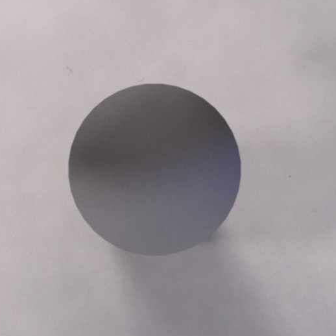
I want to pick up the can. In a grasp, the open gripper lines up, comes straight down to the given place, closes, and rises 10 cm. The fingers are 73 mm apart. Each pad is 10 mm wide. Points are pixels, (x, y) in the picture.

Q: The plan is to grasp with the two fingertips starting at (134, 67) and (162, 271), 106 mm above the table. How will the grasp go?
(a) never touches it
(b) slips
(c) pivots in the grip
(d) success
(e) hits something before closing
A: d
